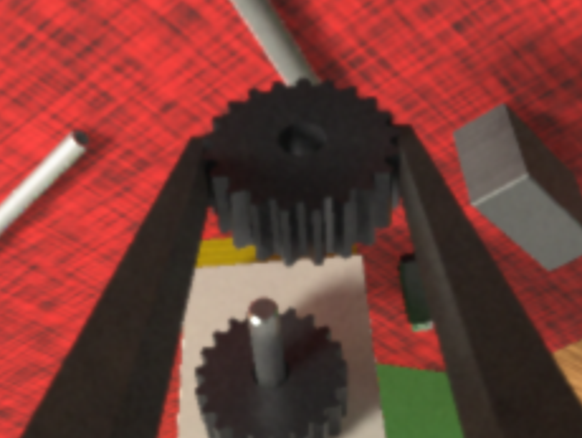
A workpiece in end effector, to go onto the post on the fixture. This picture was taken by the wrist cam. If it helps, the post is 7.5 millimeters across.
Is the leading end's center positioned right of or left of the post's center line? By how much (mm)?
right, 11.9 mm
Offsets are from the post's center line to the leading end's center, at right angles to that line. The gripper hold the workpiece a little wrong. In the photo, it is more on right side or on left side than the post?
Right side
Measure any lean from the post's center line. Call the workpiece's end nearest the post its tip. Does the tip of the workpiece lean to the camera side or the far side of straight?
It leans to the camera side, by 4.1°.
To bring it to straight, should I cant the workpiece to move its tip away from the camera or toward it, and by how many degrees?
Tip away from the camera, 4.1°
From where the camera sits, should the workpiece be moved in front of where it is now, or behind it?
in front
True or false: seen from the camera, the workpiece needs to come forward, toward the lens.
True
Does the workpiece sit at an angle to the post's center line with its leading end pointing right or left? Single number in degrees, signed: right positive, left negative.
-0.3
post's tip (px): (262, 309)
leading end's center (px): (304, 193)
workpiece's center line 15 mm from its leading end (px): (301, 140)
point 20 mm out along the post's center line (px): (256, 258)
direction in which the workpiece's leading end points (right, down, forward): [0.03, 0.79, 0.61]
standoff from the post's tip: 38.0 mm
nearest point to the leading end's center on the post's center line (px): (249, 206)
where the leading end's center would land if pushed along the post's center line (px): (311, 296)
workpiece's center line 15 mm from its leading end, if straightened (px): (301, 144)
